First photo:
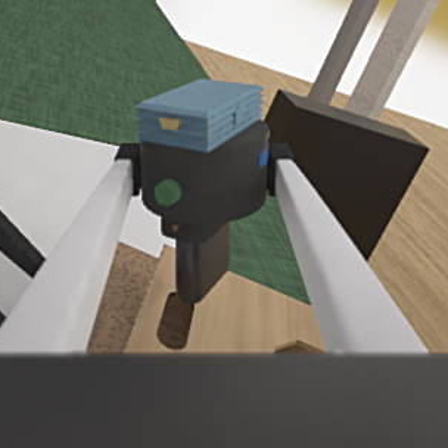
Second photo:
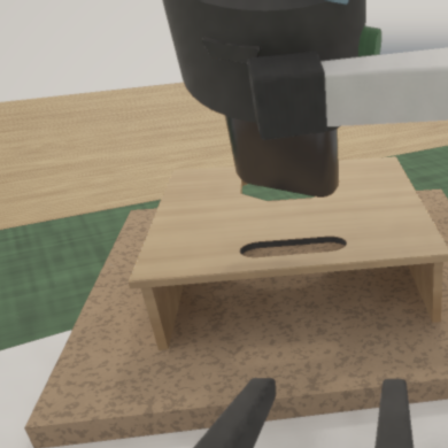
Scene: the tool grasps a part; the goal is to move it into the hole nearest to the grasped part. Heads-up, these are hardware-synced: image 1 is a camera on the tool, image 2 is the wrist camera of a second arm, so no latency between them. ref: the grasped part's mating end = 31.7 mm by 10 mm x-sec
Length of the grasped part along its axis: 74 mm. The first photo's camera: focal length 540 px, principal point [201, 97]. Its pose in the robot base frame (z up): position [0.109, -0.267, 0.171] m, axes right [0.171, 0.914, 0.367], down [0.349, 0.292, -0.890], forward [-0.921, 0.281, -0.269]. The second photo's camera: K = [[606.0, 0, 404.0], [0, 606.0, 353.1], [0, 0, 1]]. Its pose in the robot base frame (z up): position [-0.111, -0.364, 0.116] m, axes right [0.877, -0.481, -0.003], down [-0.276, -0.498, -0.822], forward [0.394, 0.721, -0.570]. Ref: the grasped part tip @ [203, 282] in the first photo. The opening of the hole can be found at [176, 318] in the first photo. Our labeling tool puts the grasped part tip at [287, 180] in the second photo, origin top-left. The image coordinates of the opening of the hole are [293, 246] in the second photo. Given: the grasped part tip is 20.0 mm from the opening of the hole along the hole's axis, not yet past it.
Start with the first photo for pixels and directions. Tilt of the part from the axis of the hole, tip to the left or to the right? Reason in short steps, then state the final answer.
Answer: Tip at [203, 282]
50 mm back along its center line: [204, 157]
If it were straight, that would be at [255, 169]
The difference has a component of 51.9 px to the left
At about 2.83 px/mm, that's 51.9 / 2.83 = 18.3 mm
Its back end leans asin(18.3 / 50) = 21° that way, so its tip points to the right
Final answer: Right
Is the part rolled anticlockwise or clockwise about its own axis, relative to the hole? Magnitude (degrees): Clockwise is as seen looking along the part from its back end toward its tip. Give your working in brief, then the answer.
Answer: Across its tip, its midline runs from [192, 278] to [215, 285]
Matched to the hole, that would run from [191, 281] to [216, 282]
So it's rolled about 21° clockwise
Final answer: 21° clockwise
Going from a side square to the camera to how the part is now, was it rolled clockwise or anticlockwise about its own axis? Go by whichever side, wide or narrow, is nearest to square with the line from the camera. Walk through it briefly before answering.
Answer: Across its tip, its midline runs from [192, 278] to [215, 285]
Square to the camera, that would run from [191, 281] to [216, 282]
So it's rolled about 28° clockwise
Final answer: Clockwise
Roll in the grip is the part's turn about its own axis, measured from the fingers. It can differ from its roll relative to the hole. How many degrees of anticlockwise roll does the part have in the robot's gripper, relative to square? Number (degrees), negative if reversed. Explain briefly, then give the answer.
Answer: Across its tip, its midline runs from [192, 278] to [215, 285]
Square in the fingers, that would run from [191, 282] to [216, 282]
So it's rolled about 28° clockwise
Final answer: -28
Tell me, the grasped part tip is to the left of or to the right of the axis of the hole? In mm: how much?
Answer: 3.6 mm right
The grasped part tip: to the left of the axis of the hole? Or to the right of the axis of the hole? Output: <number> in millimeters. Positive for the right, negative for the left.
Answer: +3.6
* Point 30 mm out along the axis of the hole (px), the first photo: [205, 256]
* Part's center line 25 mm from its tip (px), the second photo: [279, 106]
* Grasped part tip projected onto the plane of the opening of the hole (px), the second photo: [294, 241]
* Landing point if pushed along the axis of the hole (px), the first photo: [184, 323]
